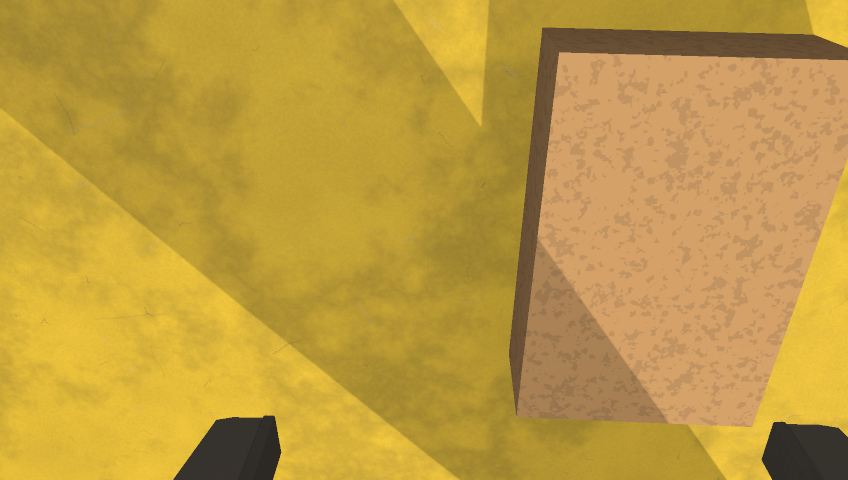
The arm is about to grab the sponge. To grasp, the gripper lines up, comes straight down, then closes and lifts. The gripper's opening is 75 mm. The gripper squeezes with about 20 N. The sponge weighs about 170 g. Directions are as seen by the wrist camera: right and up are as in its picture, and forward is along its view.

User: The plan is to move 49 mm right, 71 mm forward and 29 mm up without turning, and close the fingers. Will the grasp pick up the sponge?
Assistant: Yes
